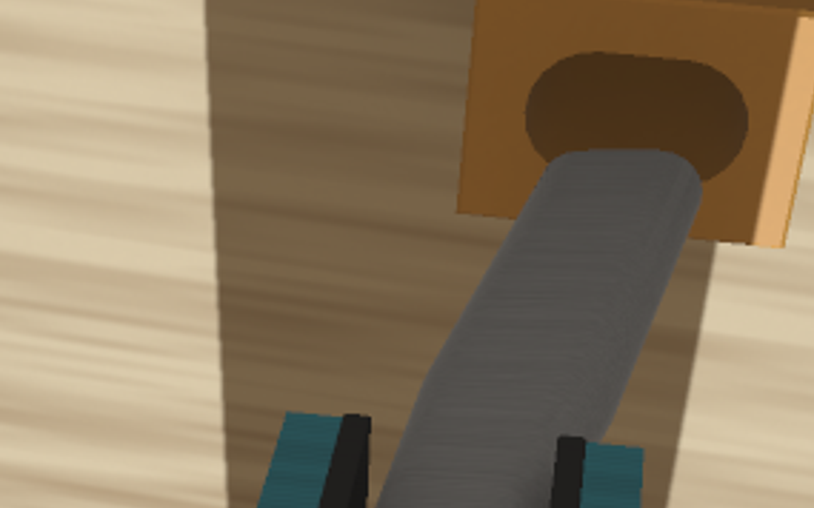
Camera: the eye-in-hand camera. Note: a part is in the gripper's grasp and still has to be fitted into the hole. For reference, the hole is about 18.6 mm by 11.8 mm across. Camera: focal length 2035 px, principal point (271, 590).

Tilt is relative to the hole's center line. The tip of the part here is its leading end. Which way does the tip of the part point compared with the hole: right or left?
Right

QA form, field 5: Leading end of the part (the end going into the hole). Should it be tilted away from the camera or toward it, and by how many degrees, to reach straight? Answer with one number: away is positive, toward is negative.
-7°

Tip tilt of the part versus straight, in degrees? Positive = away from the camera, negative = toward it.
+7°

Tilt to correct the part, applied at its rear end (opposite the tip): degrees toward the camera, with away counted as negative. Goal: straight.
-7°

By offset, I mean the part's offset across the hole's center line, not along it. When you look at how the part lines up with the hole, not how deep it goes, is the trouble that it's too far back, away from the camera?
Yes

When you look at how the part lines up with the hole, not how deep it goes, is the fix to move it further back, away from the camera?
No

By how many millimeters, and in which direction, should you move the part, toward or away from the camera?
4 mm toward the camera

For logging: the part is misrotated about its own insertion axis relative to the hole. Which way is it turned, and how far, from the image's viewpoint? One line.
counterclockwise 10 degrees

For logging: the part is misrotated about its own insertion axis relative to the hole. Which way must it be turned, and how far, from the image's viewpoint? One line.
clockwise 10 degrees
